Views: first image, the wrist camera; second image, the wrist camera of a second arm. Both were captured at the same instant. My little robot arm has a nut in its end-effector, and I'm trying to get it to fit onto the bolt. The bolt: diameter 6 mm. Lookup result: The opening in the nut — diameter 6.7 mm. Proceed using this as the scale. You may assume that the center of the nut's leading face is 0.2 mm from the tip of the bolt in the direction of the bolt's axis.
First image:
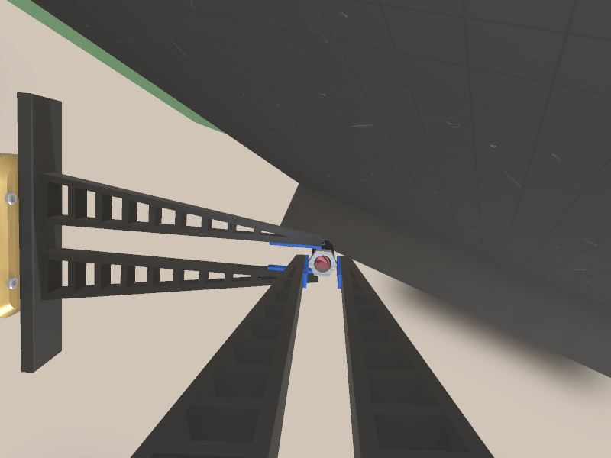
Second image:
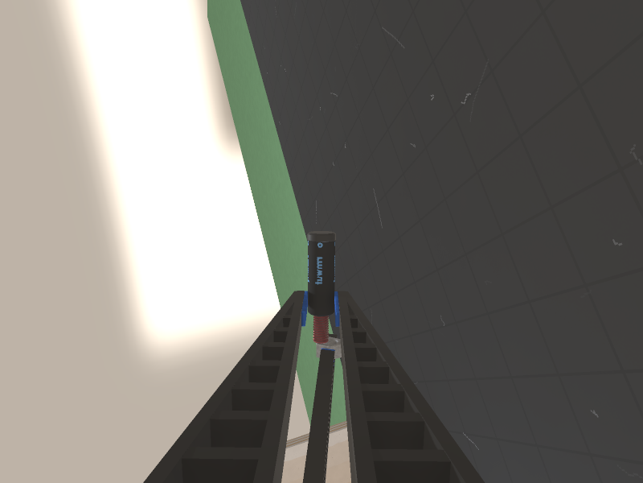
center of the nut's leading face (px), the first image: (322, 261)
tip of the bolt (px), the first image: (322, 268)
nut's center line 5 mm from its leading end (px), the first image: (322, 263)
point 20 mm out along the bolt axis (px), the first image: (321, 282)
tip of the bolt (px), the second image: (320, 340)
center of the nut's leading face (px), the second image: (329, 341)
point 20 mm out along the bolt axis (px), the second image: (320, 390)
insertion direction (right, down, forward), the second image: [0.01, -0.99, -0.13]
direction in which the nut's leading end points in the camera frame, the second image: [0.01, -0.99, -0.13]
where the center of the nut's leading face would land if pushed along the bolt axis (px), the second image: (329, 341)
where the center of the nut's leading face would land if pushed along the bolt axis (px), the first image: (322, 260)

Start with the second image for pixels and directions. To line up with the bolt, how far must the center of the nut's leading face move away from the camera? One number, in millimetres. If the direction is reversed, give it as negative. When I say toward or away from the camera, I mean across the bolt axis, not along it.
0.1

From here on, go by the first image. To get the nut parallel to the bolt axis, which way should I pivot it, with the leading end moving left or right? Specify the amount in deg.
0°
